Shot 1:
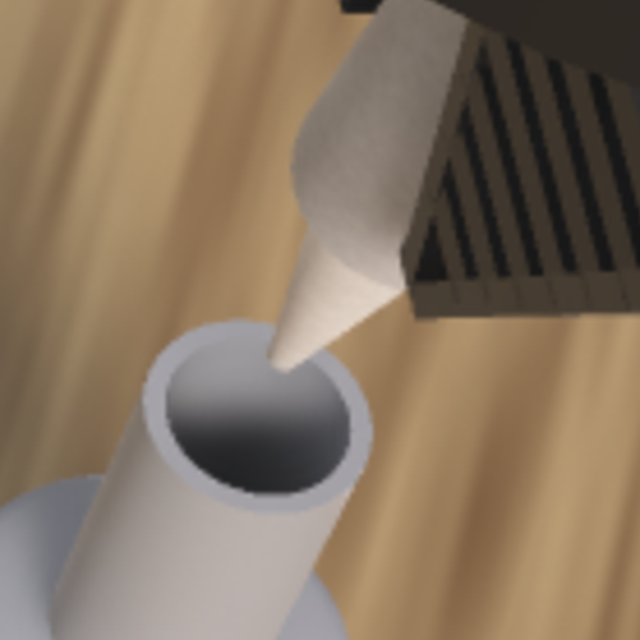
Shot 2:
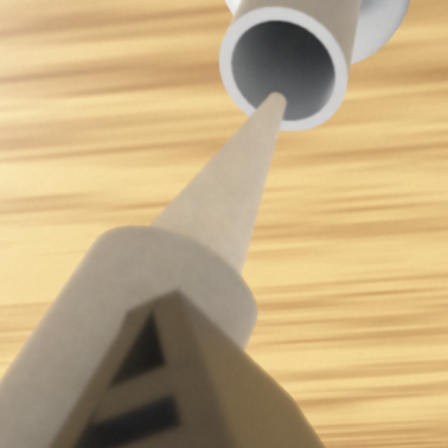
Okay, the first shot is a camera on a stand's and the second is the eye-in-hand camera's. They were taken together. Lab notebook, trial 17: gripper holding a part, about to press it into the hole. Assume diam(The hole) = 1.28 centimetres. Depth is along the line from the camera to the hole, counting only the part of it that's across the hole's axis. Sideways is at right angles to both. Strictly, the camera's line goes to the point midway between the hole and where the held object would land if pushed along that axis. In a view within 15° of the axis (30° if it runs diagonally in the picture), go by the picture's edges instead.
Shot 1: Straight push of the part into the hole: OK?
No. Swing the part's rear end 4.9 degrees to the left and 9.6 degrees away from the viewer, pivoting on its leading end. Then push it straight in.
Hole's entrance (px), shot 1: (257, 416)
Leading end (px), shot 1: (283, 356)
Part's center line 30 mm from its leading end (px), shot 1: (411, 183)
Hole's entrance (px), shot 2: (283, 73)
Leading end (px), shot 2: (277, 100)
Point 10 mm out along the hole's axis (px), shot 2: (271, 114)
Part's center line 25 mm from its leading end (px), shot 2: (197, 248)
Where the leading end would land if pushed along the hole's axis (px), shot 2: (286, 71)
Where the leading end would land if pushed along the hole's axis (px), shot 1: (256, 411)
